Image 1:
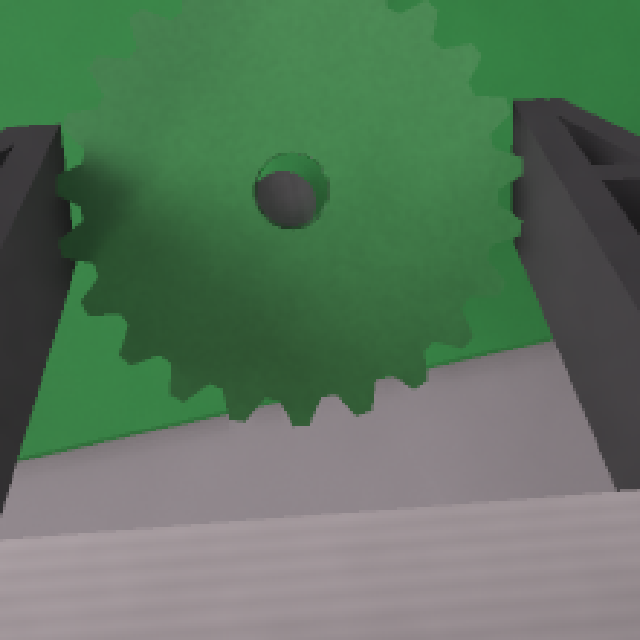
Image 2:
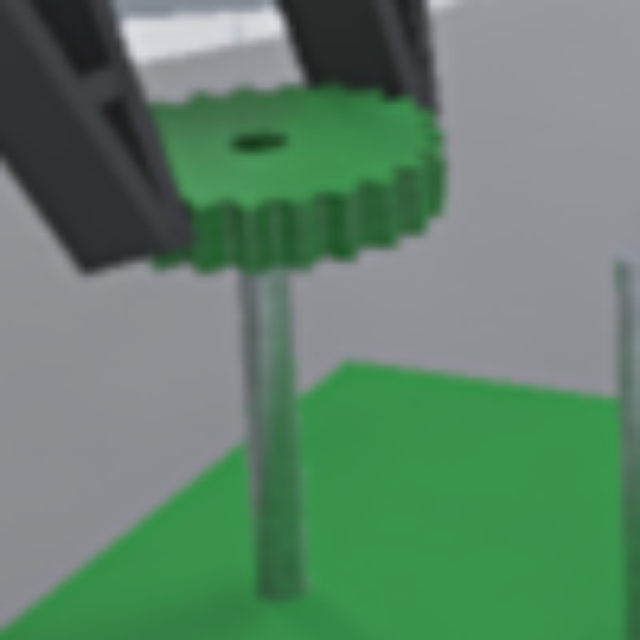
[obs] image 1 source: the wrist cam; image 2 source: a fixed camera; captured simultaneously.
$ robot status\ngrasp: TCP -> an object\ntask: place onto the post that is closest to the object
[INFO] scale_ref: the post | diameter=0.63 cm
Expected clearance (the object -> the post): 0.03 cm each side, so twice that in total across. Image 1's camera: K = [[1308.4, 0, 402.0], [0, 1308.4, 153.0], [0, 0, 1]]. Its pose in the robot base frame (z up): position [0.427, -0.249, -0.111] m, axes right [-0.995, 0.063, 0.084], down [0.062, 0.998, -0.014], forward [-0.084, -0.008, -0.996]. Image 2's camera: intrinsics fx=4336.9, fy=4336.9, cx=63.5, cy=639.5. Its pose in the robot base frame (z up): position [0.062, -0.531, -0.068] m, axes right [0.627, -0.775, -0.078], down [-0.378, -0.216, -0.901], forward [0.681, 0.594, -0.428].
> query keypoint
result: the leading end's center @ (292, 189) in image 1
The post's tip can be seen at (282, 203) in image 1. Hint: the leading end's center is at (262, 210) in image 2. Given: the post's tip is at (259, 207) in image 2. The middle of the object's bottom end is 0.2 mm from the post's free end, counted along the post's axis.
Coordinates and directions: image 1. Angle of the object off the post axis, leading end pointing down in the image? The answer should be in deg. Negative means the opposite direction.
0
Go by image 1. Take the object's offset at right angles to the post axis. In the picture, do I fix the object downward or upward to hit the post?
Fix it downward in the picture.
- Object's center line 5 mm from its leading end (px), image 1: (292, 190)
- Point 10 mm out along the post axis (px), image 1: (281, 206)
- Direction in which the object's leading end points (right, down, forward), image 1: [-0.08, 0.01, 1.00]
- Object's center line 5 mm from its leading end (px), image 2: (260, 168)
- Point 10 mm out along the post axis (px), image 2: (253, 123)
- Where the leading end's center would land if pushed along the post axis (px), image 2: (262, 211)
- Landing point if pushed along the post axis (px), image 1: (292, 189)
